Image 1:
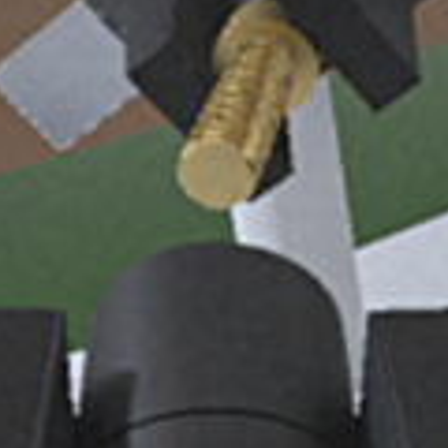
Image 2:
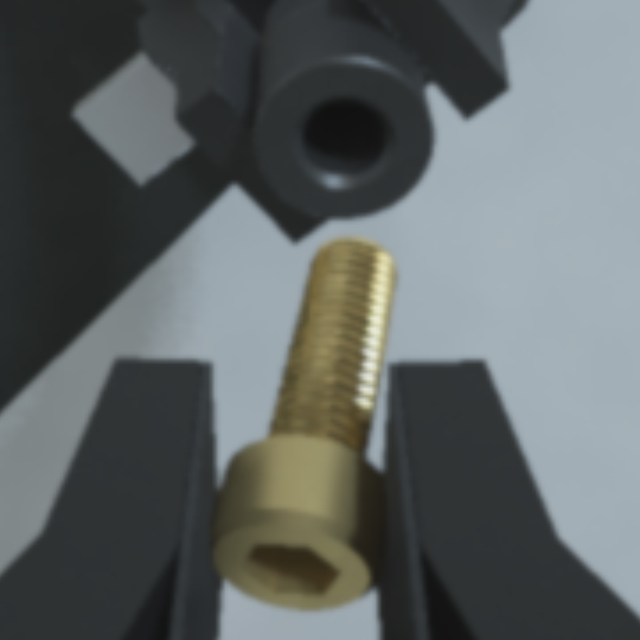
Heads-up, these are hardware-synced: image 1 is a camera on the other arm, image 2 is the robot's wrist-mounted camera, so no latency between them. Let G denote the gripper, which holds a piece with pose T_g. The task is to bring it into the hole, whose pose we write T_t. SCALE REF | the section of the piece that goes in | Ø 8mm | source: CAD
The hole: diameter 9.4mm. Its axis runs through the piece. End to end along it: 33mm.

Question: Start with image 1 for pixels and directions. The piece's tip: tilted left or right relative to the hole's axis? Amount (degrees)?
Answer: left, 13 degrees
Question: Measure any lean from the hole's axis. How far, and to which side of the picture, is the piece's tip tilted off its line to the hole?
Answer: 13° to the left
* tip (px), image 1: x=215, y=175
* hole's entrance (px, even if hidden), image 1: x=216, y=343
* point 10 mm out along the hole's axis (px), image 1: x=216, y=269
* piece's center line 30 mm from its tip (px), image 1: x=271, y=52
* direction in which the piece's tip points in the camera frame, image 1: [-0.22, 0.34, -0.91]
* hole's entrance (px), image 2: x=344, y=142
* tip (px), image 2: x=354, y=267
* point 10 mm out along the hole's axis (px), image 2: x=347, y=185
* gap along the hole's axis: 26 mm
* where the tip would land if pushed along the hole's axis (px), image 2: x=345, y=142
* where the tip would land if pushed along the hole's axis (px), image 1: x=215, y=342
